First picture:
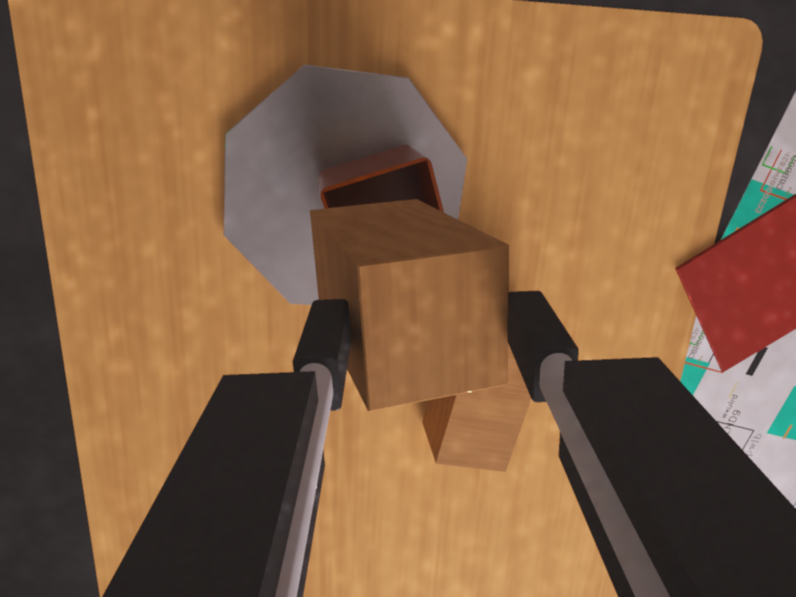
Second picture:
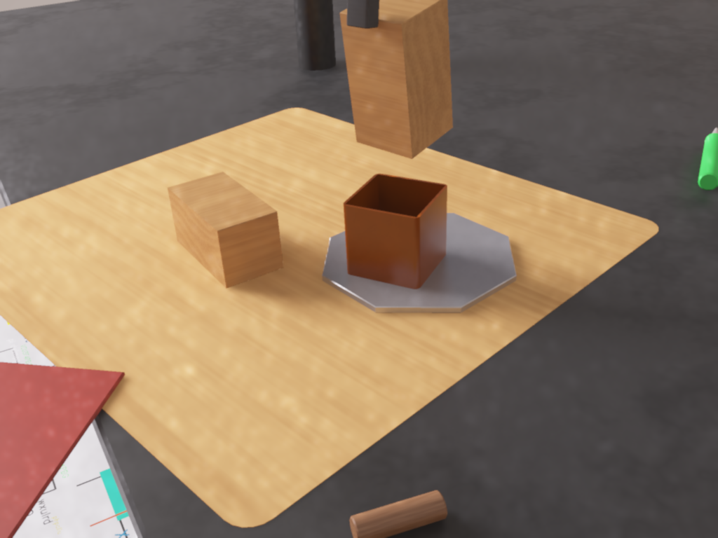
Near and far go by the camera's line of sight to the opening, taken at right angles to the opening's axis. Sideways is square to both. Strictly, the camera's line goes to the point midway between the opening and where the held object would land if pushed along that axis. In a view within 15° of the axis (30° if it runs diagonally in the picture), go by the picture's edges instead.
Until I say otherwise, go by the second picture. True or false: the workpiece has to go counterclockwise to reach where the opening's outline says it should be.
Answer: True.

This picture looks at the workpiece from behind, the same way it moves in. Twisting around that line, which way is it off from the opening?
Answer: Clockwise.

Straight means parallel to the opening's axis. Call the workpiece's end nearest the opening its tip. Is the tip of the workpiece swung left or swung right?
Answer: It's swung right.

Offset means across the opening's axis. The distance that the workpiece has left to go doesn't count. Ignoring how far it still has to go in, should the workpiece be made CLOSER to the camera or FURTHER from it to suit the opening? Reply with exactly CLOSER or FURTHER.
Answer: CLOSER

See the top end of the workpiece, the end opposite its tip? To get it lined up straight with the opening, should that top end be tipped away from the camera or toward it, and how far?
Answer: Away from the camera, 8 degrees.

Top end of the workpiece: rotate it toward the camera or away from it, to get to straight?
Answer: Away

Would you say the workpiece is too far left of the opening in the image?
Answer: No

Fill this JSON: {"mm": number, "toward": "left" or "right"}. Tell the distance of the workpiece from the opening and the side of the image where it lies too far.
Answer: {"mm": 5.4, "toward": "right"}
